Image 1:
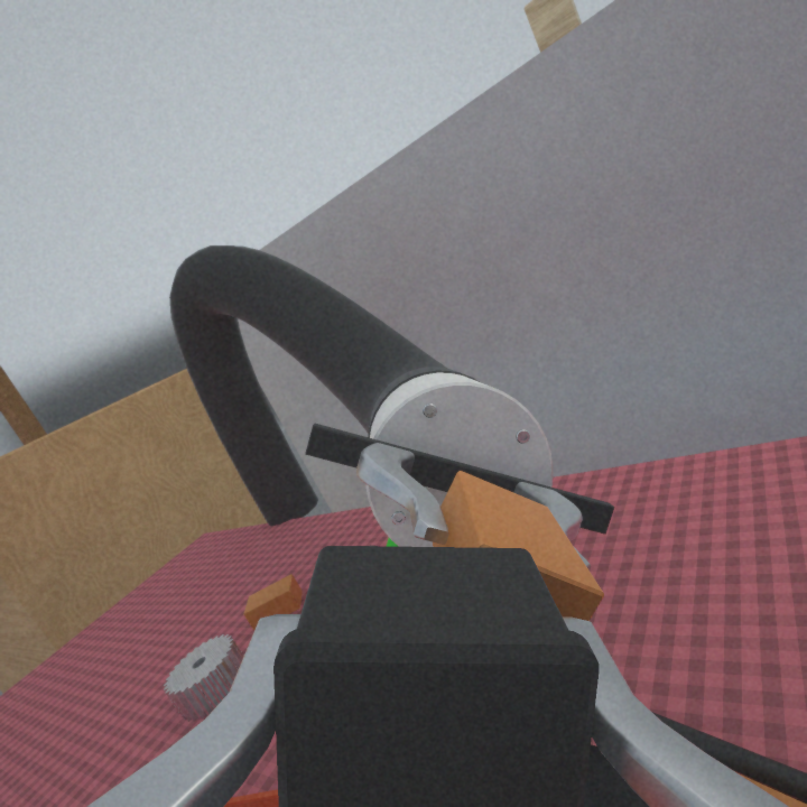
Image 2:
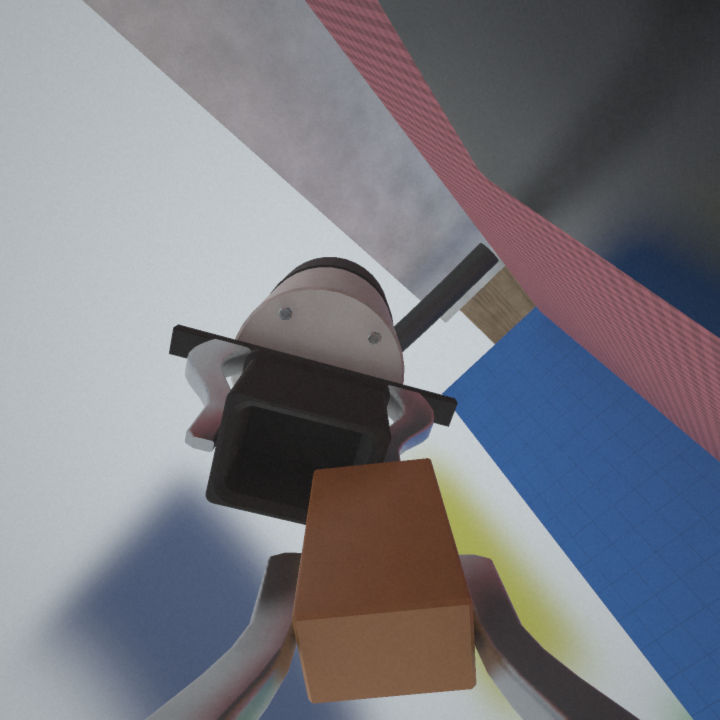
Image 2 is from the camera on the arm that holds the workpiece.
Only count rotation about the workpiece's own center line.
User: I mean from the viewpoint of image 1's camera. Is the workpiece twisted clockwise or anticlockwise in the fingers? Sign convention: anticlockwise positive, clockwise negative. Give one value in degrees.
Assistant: -7.7
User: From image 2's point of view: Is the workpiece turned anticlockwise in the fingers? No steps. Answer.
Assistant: Yes
